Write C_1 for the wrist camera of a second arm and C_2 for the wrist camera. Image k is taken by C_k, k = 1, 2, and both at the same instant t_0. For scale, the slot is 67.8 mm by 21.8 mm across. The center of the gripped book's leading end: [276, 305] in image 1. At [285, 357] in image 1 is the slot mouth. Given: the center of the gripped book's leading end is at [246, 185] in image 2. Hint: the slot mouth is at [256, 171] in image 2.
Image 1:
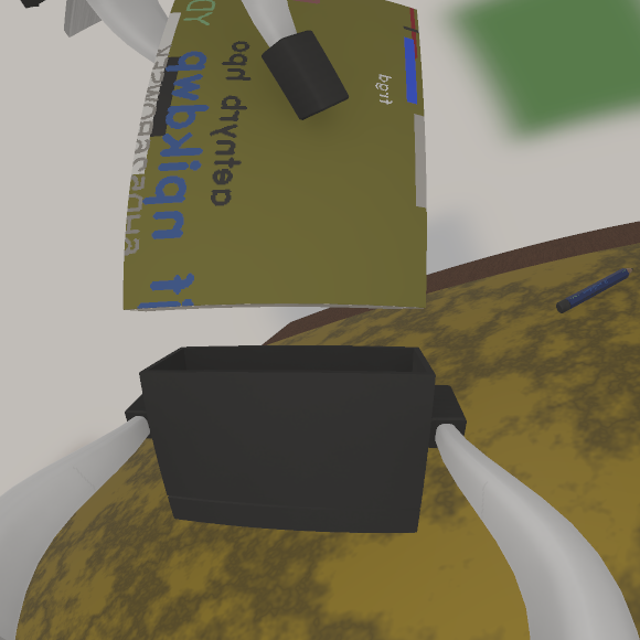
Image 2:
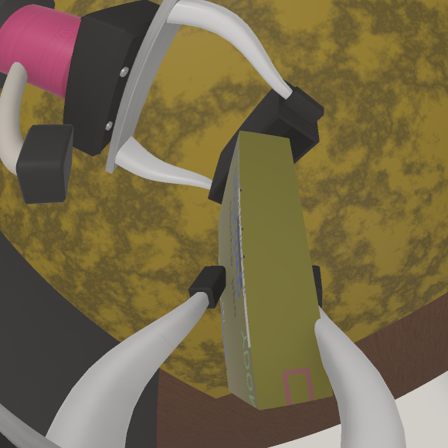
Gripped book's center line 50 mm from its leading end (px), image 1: [284, 115]
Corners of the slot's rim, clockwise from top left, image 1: [147, 370], [183, 348], [413, 348], [427, 372]
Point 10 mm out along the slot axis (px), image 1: [283, 318]
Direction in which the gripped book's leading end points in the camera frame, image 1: [-0.02, 0.98, 0.21]
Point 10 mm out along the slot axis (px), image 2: [254, 184]
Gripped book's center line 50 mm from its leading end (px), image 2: [252, 282]
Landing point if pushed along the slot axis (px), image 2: [249, 167]
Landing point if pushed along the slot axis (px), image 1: [278, 362]
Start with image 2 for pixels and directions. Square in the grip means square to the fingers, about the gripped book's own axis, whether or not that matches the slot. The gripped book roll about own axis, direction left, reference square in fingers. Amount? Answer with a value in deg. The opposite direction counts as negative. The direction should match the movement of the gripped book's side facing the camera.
-23
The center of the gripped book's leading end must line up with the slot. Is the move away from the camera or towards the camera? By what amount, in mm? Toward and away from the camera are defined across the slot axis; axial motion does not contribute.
Away, 3 mm
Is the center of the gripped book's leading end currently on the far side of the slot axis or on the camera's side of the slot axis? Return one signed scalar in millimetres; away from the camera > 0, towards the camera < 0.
-3
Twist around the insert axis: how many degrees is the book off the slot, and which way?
19°, counterclockwise
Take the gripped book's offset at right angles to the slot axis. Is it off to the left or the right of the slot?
left
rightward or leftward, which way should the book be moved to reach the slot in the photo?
rightward
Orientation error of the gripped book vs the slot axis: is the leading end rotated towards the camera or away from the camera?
Towards
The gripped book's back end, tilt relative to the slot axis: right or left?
Right
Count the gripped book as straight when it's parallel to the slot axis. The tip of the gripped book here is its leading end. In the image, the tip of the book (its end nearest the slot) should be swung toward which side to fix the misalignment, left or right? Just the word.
right
